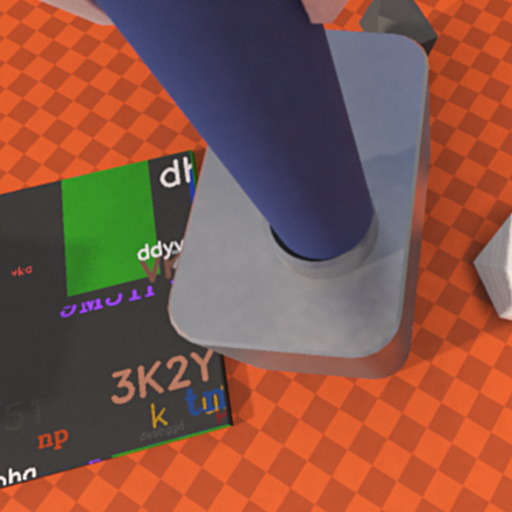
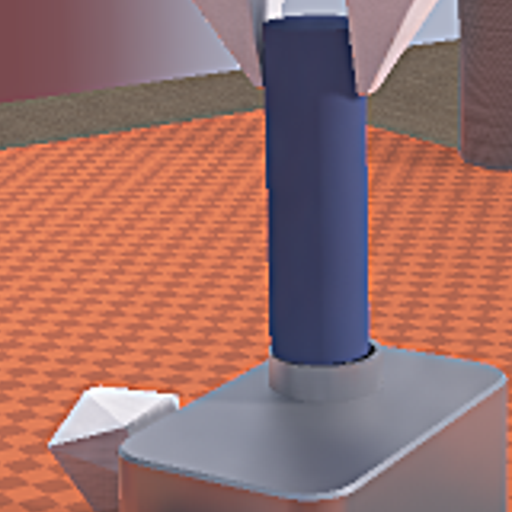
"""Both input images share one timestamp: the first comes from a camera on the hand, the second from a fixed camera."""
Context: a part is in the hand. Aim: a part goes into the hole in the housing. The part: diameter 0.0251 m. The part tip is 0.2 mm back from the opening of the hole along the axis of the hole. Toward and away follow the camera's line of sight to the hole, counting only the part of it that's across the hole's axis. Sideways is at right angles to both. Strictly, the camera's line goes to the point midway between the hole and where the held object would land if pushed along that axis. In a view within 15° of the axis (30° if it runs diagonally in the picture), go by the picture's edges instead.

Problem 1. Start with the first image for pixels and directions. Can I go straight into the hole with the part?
No. Move the part 1 mm left. Then guide it straight in.
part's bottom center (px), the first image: (323,212)
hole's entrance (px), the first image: (318,214)
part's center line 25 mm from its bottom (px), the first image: (299,163)
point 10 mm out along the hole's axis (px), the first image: (309,197)
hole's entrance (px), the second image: (325,349)
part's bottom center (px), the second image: (319,348)
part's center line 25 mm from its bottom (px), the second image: (317,252)
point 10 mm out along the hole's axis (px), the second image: (324,311)
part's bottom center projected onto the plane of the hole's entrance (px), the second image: (319,349)
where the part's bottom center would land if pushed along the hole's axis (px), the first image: (324,213)
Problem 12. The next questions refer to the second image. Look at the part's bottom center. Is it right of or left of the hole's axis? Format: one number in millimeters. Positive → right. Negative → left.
-1
